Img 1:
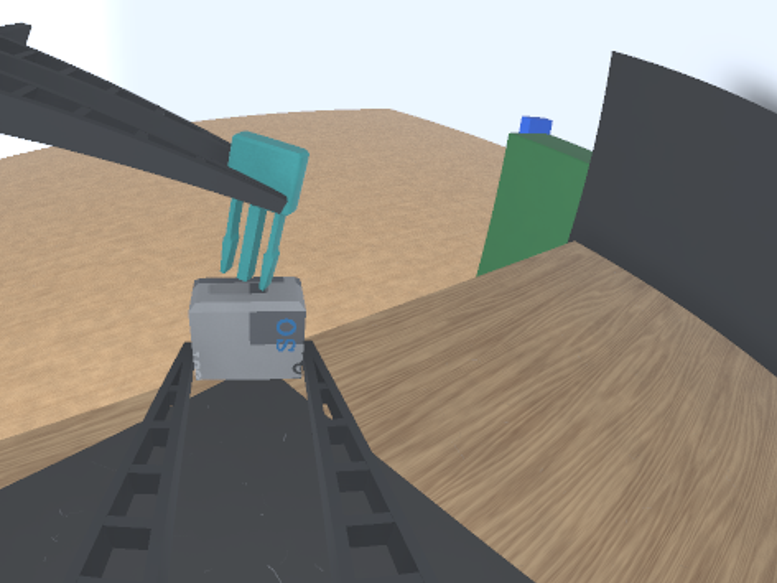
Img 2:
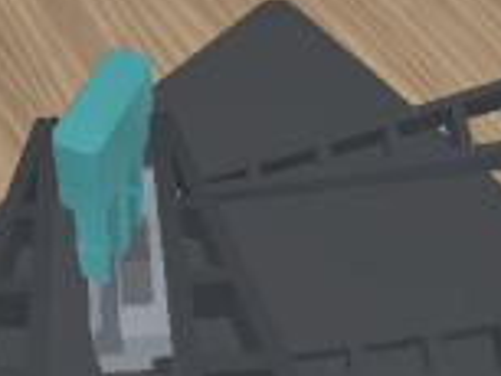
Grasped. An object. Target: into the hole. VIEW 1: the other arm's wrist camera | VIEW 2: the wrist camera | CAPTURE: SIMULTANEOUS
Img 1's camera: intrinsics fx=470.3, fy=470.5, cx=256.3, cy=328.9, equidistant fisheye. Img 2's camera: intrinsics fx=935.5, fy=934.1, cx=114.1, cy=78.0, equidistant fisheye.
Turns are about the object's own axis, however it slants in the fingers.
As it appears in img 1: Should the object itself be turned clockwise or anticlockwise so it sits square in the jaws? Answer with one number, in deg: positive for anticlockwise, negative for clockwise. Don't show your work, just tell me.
+29
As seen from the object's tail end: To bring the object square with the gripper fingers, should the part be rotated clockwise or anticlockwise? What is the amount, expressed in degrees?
Anticlockwise, 29 degrees
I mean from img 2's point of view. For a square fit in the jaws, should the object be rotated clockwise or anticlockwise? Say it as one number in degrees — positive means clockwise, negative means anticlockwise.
-29
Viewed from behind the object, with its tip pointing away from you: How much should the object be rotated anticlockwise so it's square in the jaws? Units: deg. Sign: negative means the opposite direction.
+29
